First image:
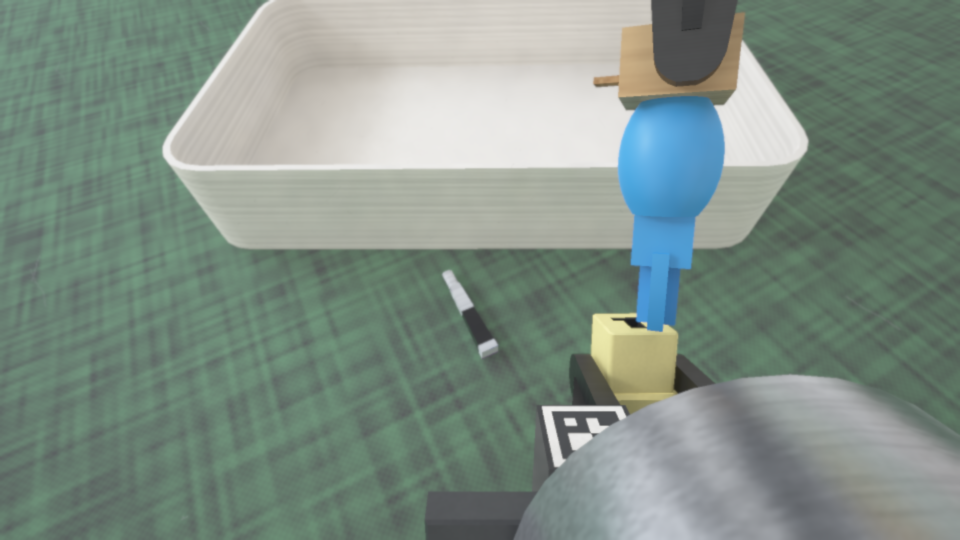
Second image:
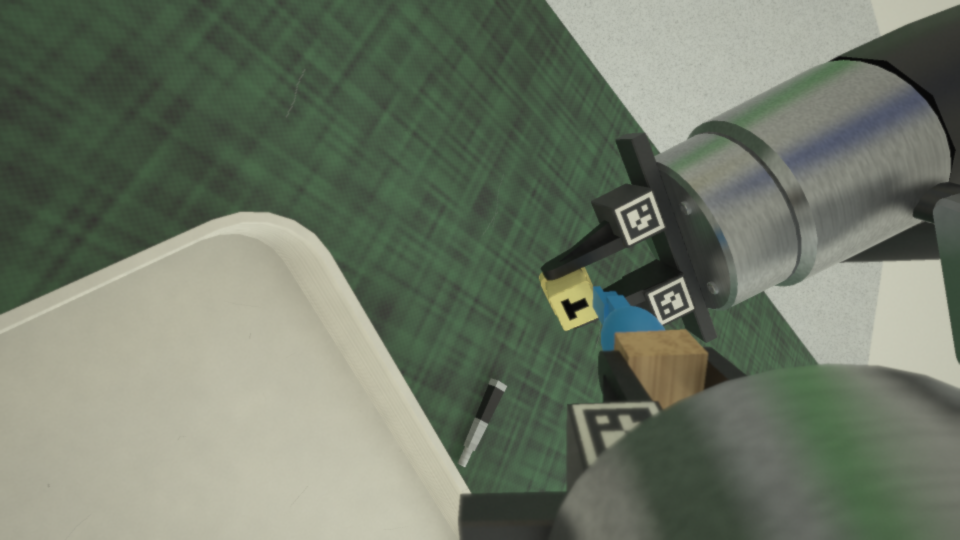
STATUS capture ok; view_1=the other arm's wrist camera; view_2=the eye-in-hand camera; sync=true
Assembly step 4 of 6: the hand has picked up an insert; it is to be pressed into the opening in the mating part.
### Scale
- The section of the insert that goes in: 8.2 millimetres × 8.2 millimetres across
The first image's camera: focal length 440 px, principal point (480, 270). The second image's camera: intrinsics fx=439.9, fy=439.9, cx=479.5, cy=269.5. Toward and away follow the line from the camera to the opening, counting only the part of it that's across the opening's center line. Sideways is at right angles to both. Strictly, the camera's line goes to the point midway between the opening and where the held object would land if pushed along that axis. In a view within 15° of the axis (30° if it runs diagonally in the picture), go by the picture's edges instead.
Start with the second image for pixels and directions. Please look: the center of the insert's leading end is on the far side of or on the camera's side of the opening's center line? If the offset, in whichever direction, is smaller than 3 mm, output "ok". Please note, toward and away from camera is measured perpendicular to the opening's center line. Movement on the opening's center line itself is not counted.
ok
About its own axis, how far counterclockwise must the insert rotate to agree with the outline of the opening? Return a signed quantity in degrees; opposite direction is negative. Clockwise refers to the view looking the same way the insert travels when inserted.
+23
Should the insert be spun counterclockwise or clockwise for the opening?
Counterclockwise
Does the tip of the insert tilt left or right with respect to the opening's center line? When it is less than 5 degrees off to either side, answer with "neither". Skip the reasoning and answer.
neither
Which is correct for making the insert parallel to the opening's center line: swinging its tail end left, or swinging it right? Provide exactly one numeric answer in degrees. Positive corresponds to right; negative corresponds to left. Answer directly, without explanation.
-1
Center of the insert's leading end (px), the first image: (655, 325)
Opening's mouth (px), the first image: (633, 322)
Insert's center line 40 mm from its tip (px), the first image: (670, 138)
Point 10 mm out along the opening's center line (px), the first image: (635, 283)
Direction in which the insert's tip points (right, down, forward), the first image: [0.00, 0.98, 0.20]
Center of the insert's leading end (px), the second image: (603, 295)
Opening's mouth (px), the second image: (576, 306)
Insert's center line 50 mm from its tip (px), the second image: (651, 370)
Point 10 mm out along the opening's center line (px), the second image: (581, 318)
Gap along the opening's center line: 2.7 mm
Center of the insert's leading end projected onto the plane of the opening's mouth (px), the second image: (602, 293)
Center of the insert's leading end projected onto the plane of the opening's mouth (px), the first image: (654, 337)
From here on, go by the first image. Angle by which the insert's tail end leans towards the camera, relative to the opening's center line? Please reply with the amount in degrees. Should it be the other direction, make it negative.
+1
